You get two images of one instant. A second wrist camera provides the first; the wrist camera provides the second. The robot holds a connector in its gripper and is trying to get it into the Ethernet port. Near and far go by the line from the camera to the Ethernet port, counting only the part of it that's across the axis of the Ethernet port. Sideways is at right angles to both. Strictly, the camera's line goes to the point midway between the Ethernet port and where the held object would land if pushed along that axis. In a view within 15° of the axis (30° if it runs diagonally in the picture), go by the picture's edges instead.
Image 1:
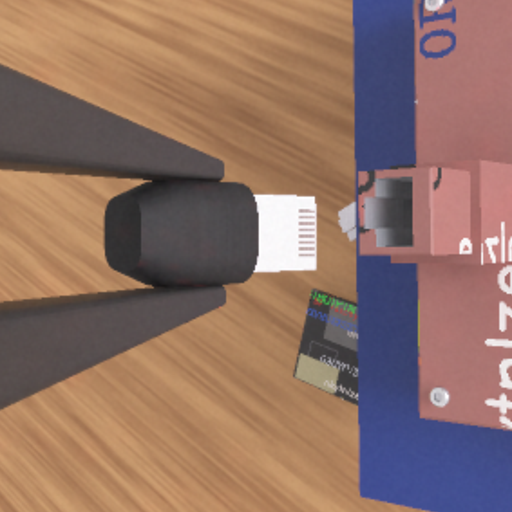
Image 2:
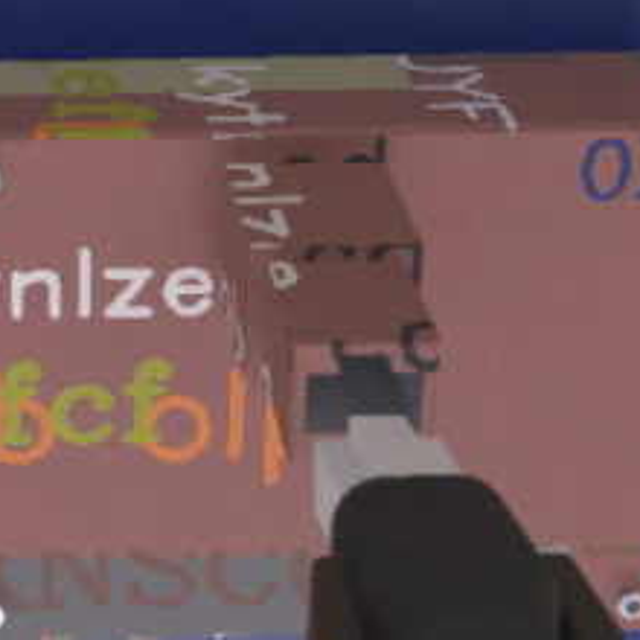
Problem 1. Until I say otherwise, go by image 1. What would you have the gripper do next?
Swing the connector's back end 12° to the near side, pivoting on its tip. Shift the connector 3.6 mm toward the top of the picture and 6.1 mm to the near side. Then push it straight in.
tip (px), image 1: (302, 233)
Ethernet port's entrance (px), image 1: (393, 212)
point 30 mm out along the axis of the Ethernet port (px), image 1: (297, 210)
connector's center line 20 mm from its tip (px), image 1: (204, 233)
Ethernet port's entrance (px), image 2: (363, 403)
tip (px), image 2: (375, 472)
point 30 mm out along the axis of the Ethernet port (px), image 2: (437, 605)
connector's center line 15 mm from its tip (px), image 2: (417, 550)
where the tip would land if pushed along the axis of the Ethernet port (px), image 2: (333, 352)
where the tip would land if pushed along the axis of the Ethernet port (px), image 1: (363, 232)
